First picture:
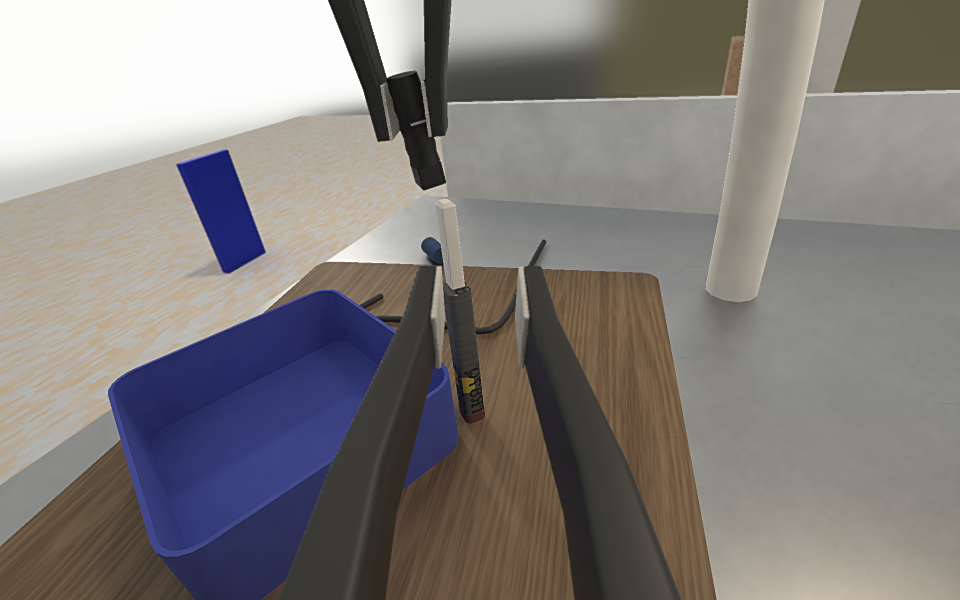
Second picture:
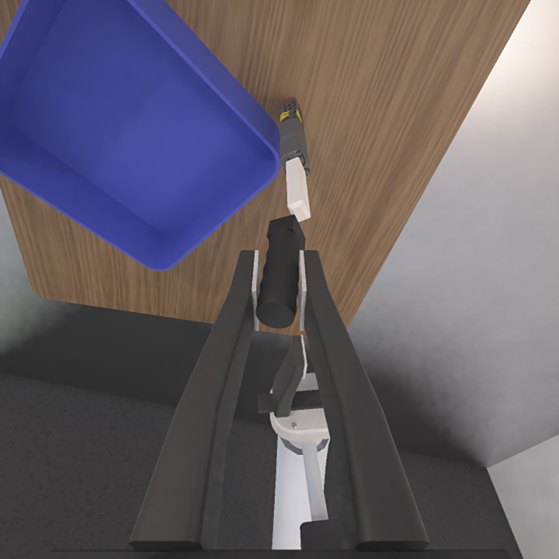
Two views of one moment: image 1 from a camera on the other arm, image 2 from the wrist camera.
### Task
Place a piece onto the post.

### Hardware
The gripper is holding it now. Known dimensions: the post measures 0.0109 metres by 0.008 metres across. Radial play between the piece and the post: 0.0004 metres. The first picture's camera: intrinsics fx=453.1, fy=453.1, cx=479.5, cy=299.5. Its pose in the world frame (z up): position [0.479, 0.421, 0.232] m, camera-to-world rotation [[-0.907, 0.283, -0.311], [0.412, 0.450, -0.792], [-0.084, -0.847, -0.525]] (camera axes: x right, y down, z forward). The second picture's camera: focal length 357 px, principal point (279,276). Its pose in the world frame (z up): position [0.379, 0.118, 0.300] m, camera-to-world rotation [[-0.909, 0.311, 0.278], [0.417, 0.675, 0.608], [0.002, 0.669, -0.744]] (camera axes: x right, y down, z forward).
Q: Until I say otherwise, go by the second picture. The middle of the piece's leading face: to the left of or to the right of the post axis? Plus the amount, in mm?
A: Left, 5.7 mm
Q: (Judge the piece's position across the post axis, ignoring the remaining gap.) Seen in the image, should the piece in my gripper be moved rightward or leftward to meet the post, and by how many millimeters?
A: Rightward, 5.7 mm
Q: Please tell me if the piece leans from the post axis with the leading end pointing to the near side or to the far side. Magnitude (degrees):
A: Near side, 3 degrees
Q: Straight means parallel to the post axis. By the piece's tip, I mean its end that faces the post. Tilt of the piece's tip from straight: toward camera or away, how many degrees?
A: Toward, 3°
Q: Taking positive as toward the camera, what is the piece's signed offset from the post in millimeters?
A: -1.7 mm
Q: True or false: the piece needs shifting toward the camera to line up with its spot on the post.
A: True
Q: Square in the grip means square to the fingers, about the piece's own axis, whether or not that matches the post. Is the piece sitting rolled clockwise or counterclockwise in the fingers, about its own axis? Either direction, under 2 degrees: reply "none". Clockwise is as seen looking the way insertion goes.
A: Counterclockwise
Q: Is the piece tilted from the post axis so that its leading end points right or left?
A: Right
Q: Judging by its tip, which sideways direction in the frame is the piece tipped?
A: Right
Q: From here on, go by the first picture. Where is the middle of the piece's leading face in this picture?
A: (430,183)
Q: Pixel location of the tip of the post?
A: (444,201)
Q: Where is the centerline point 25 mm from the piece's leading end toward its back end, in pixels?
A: (417,132)
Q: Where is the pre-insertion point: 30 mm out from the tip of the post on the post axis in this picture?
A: (436,141)
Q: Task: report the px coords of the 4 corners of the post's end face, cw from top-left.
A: (436,199), (446,197), (452,202), (442,204)
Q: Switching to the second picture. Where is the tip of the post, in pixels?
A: (299,213)
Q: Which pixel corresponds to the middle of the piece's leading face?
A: (288,230)
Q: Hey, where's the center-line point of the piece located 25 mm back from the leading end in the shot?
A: (282,267)
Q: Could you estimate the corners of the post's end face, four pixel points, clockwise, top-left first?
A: (290,208), (301,204), (307,218), (297,222)
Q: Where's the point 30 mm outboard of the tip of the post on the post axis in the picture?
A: (302,252)
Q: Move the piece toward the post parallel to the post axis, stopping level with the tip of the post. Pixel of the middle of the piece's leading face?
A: (287,217)
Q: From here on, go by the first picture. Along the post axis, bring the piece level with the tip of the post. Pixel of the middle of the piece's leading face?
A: (433,203)
